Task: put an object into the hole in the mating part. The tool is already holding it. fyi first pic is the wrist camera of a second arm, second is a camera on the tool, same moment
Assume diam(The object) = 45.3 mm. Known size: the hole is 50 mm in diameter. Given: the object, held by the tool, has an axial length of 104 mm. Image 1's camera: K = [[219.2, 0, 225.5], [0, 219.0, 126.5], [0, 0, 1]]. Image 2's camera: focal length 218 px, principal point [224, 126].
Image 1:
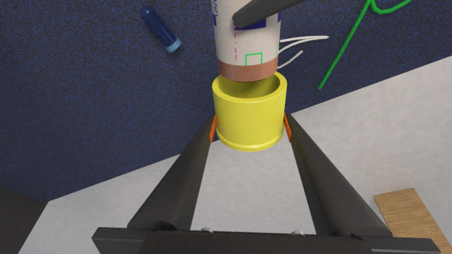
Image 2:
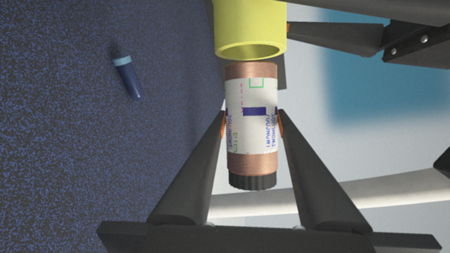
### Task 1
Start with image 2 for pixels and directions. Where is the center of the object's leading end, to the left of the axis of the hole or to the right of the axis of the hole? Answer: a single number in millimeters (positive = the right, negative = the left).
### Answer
0

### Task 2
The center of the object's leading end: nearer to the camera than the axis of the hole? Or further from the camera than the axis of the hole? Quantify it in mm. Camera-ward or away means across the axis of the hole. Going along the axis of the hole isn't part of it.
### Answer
1 mm further

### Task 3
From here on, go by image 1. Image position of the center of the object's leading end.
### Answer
[247, 70]

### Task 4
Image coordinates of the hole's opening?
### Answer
[248, 82]

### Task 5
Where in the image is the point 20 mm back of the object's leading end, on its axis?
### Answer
[247, 44]

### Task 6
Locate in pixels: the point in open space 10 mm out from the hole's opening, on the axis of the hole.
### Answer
[248, 70]

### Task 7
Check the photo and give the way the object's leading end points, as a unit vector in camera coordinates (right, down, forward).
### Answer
[0.08, 0.77, 0.63]

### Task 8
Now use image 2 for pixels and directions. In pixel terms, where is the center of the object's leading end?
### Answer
[250, 65]

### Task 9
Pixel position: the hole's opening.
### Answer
[249, 52]

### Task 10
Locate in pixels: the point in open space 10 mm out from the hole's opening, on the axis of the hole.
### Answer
[250, 64]

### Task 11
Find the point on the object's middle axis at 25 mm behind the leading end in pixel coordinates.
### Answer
[250, 94]

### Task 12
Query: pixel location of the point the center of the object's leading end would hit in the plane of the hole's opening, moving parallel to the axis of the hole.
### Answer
[250, 52]

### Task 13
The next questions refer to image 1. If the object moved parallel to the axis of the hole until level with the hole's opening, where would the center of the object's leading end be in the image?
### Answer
[247, 82]
